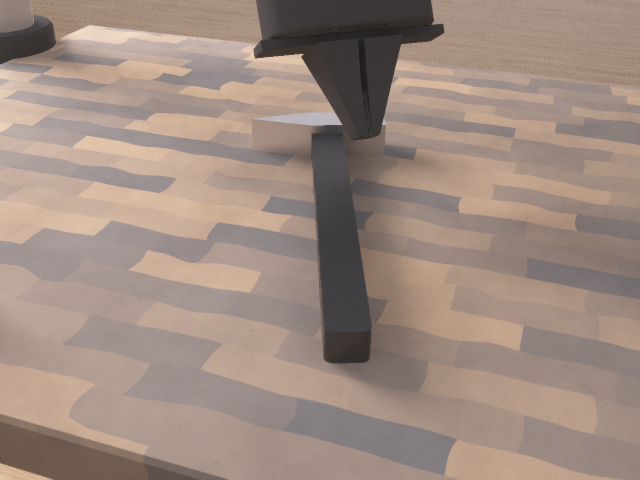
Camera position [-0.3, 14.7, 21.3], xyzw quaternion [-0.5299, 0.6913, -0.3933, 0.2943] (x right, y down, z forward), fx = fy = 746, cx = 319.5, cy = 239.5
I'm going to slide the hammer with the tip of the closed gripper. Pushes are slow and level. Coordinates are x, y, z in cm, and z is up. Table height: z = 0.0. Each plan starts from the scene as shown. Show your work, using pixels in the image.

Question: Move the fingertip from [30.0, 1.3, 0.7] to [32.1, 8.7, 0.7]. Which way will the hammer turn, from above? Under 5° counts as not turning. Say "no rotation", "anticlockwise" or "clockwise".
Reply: Center of mass: [331, 144]
Path: [410, 253] to [262, 251]
Looking along the push, its line passes 12.9 cm left of the center of mass.
Pushing on the left turns it clockwise.
Answer: clockwise

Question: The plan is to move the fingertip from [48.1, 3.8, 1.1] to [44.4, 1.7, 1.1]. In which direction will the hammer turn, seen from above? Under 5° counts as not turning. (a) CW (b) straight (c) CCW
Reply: Center of mass: [331, 144]
Path: [284, 121] to [327, 138]
Looking along the push, its line passes 0.4 cm left of the center of mass.
That leaves almost no lever to turn it.
Answer: b
